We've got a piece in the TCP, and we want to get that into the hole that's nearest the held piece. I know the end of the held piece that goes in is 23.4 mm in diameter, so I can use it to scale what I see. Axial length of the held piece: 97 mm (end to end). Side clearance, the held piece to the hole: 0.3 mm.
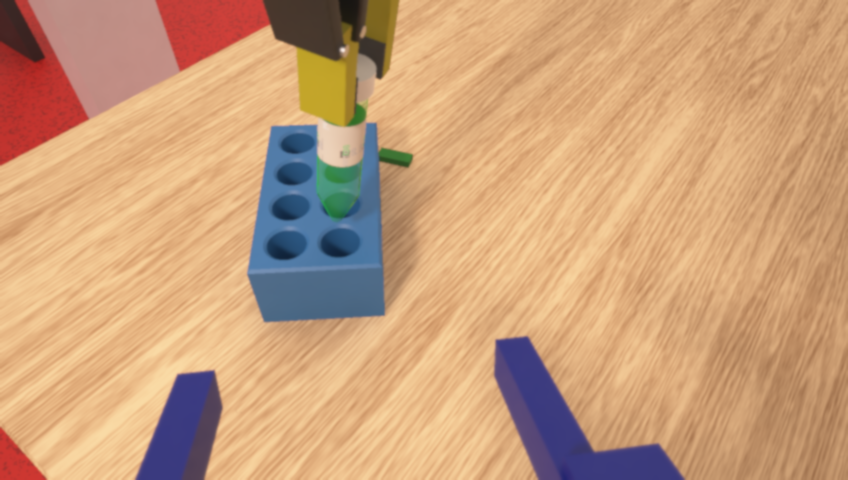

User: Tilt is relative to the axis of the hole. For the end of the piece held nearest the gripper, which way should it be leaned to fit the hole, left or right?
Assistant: left
